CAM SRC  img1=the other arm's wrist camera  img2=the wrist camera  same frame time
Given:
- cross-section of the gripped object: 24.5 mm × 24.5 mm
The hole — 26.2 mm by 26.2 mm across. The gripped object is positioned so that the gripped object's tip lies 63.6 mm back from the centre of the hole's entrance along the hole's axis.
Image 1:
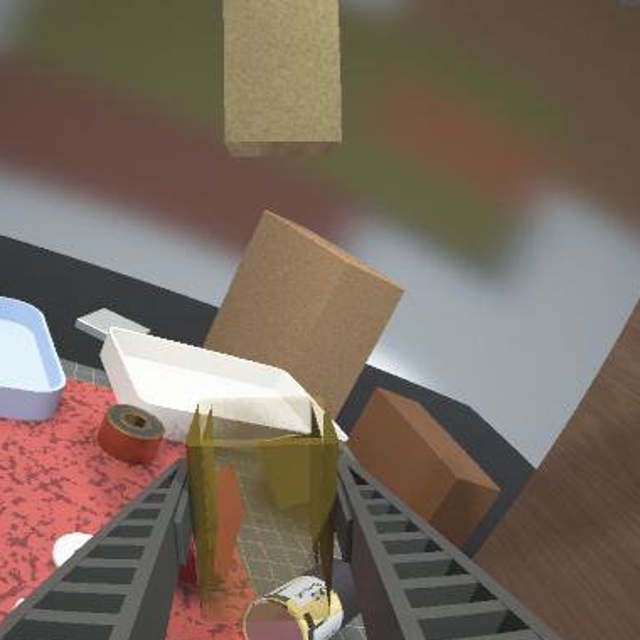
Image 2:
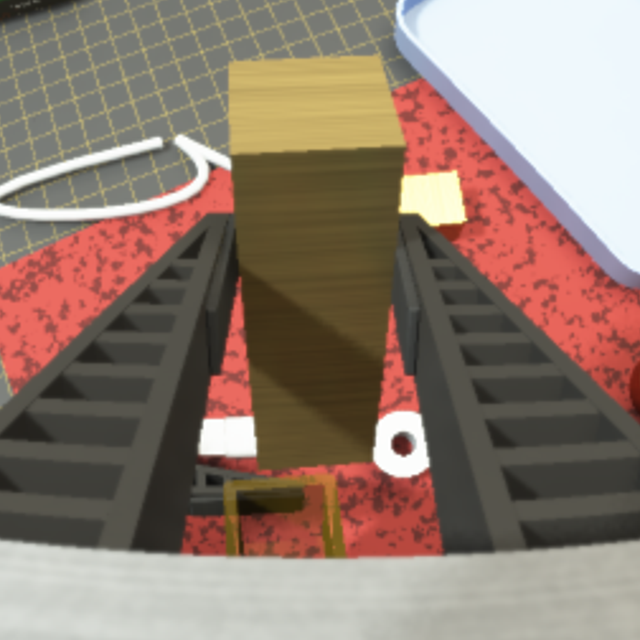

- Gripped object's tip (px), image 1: (281, 149)
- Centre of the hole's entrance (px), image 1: (261, 418)
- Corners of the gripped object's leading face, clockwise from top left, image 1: (224, 142), (341, 141), (328, 156), (232, 156)
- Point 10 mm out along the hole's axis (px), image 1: (260, 378)
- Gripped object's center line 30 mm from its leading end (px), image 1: (279, 31)
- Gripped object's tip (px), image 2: (311, 419)
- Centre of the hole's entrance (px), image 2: (283, 526)
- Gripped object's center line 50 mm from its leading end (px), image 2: (311, 260)
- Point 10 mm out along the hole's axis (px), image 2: (282, 510)
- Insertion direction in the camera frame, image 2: [0.00, 0.76, 0.64]
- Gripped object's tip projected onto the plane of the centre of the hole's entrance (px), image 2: (310, 541)
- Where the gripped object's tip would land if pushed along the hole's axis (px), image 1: (284, 408)

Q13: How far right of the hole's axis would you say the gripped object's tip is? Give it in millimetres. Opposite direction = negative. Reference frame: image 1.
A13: 6

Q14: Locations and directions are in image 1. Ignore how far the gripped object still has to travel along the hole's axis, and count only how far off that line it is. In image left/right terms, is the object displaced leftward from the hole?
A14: No

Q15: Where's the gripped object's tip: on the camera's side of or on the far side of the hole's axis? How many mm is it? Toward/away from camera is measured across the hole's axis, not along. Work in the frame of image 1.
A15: Far side, 7 mm

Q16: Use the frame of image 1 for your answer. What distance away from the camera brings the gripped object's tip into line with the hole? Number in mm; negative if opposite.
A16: -7

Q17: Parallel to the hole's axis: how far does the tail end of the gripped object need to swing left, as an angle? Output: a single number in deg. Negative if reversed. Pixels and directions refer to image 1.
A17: 0

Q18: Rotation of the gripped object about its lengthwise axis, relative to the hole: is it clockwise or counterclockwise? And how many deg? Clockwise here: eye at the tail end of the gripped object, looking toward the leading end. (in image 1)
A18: Clockwise, 1°
